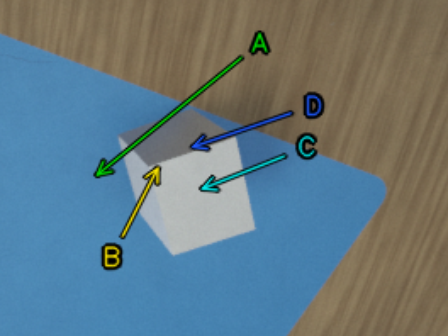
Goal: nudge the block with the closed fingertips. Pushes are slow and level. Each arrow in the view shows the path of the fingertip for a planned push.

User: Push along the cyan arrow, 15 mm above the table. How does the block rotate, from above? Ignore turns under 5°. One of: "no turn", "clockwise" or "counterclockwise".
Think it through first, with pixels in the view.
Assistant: The push goes from (284, 156) to (202, 188).
In the view, it goes mostly left.
The center of mass is at (182, 179). Projected to the push's height, it's at (177, 175).
The push's line passes below the center of mass.
Pushing left, below the center of mass, turns it clockwise.
Answer: clockwise
